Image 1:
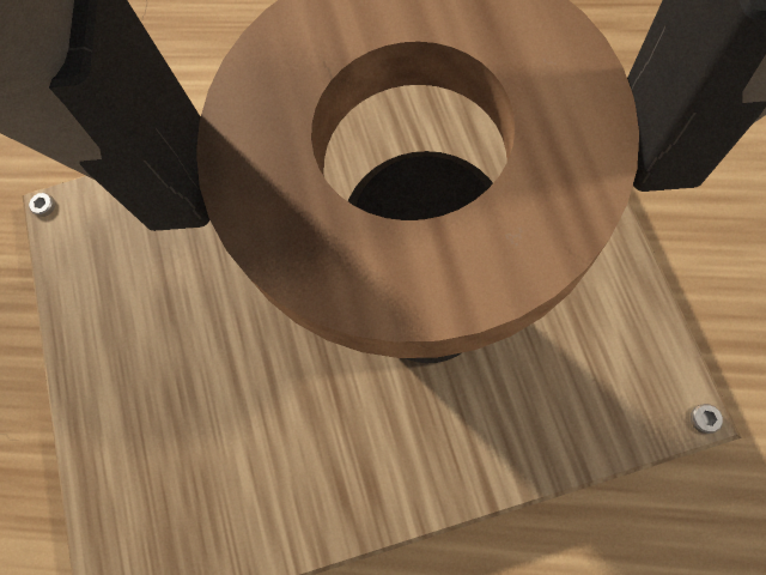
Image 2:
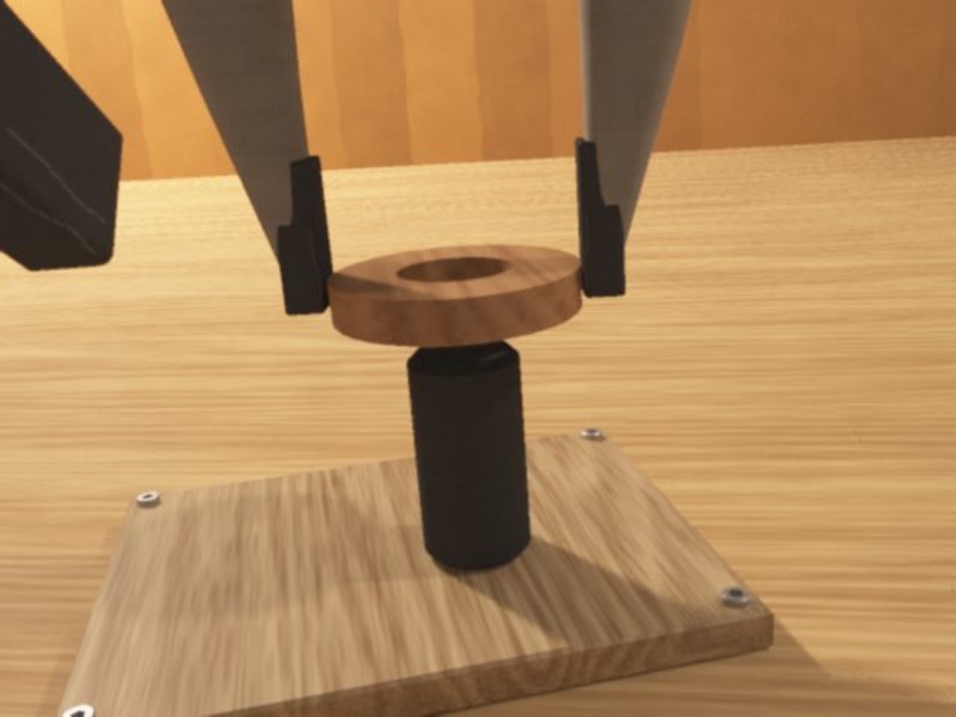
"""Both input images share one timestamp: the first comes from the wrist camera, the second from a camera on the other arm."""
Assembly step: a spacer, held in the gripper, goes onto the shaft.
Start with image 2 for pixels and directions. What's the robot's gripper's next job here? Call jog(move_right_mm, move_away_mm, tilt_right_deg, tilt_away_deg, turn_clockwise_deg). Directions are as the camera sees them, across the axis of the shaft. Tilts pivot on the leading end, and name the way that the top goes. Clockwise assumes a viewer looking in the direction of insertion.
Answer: jog(0.4, -5.4, 0, 0, 0)
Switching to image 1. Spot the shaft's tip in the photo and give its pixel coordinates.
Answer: (423, 219)
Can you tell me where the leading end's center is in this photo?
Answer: (414, 163)
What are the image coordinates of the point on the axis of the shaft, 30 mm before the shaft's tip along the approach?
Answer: (417, 104)
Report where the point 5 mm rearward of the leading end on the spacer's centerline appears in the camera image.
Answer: (413, 145)
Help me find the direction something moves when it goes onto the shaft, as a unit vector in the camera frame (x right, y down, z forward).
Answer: [0.08, 0.30, 0.95]
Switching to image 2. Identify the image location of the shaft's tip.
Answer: (462, 349)
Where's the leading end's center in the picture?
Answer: (457, 310)
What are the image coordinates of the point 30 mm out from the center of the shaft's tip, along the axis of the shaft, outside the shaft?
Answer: (451, 214)
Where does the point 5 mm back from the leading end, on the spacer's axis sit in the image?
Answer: (455, 289)
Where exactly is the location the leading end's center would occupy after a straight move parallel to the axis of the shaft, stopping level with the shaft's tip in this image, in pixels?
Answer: (460, 342)
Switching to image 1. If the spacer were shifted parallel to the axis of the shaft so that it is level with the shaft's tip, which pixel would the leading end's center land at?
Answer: (416, 187)
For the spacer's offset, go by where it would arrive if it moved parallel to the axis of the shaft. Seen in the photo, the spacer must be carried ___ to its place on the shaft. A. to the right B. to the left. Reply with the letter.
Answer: A
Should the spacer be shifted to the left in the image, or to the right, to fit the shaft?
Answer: It should be shifted to the right.
